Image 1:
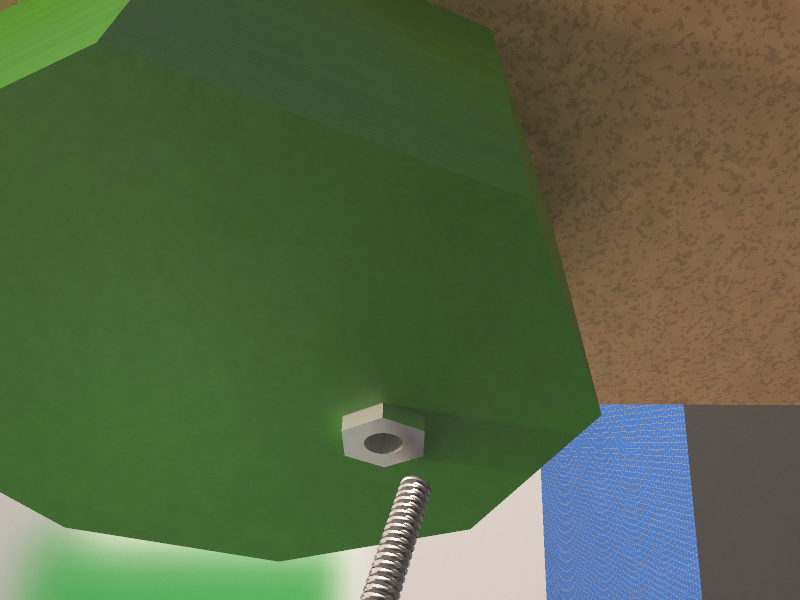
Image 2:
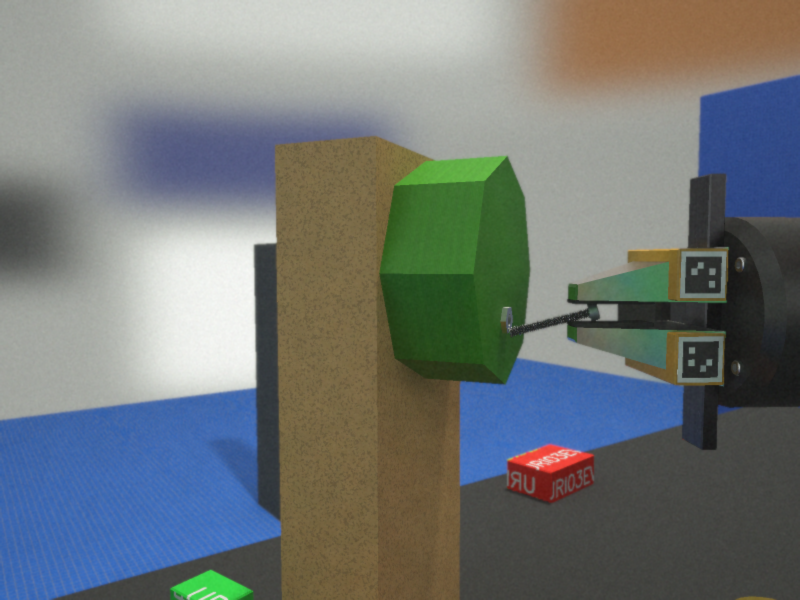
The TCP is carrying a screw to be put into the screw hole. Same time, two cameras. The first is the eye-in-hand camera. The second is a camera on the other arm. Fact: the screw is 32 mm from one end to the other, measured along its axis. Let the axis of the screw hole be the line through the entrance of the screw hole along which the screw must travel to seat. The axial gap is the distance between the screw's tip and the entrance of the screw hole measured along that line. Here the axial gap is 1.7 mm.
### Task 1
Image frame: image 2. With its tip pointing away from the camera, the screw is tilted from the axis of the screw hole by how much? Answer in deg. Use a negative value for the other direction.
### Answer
-10
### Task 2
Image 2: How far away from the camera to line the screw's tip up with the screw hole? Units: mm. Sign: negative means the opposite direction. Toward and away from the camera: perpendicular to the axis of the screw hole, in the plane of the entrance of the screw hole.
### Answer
6
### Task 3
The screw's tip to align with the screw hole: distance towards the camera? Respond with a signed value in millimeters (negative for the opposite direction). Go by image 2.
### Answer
-6
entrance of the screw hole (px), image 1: (383, 443)
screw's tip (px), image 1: (416, 485)
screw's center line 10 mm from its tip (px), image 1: (393, 556)
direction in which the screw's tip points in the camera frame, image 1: [0.27, -0.54, 0.80]
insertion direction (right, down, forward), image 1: [0.00, -0.72, 0.70]
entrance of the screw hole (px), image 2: (509, 320)
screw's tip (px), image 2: (509, 332)
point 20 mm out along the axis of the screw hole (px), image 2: (564, 322)
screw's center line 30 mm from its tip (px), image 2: (592, 312)
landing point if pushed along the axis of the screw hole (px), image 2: (504, 332)
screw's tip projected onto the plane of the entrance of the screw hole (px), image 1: (416, 472)
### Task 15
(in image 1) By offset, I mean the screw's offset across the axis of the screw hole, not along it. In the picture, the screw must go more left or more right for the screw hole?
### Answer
More left
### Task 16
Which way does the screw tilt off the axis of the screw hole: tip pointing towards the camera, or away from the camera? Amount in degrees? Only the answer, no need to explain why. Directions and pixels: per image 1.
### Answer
away, 12 degrees
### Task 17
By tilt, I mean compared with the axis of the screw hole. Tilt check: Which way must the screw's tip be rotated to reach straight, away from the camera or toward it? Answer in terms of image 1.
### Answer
The tip must be rotated 12° toward the camera.
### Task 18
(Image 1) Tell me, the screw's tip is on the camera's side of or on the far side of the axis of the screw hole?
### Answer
far side
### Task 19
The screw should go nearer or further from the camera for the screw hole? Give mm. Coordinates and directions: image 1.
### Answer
Nearer, 7 mm.
